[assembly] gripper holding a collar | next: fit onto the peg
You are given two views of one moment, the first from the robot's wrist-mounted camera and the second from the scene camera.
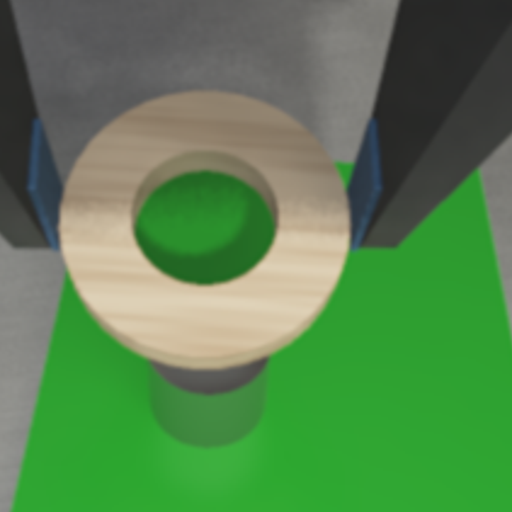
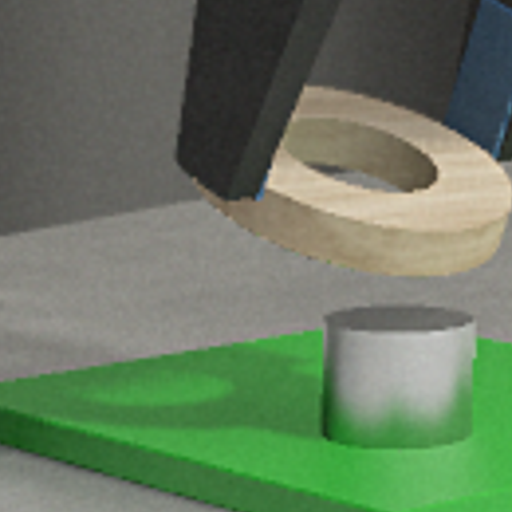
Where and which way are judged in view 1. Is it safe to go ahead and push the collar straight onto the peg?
No. Swing the collar's top 21° away from the camera, pivoting on its bottom. Shift the collar 1.0 mm right and 11.3 mm toward the camera. Then push it straight on.

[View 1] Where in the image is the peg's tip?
[208, 342]

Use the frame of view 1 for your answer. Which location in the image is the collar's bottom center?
[204, 233]

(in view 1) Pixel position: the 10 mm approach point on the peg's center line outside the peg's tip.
[209, 308]

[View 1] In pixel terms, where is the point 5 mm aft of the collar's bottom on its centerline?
[204, 223]

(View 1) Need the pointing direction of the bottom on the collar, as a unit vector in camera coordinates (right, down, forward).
[0.00, 0.39, 0.92]

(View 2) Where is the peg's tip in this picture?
[399, 318]

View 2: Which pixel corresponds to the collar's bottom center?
[345, 200]

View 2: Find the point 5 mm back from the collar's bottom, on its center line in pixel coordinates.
[354, 172]

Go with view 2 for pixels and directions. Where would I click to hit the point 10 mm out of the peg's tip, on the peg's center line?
[400, 255]

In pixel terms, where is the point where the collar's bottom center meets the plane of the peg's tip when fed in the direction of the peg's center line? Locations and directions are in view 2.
[343, 310]

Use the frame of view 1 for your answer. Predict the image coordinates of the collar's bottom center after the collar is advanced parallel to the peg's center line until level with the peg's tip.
[204, 296]

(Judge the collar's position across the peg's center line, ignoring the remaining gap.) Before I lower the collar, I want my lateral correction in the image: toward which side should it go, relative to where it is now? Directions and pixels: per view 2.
The right.

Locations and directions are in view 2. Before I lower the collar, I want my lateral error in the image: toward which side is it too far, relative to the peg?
The left.

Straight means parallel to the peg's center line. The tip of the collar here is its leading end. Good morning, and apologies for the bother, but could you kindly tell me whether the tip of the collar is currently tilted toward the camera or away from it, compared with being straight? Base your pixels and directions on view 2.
Away

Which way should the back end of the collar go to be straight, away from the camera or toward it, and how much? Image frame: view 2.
Away from the camera, 15 degrees.

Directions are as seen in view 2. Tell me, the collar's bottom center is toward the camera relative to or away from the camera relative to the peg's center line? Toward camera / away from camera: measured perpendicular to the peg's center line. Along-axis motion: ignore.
Away
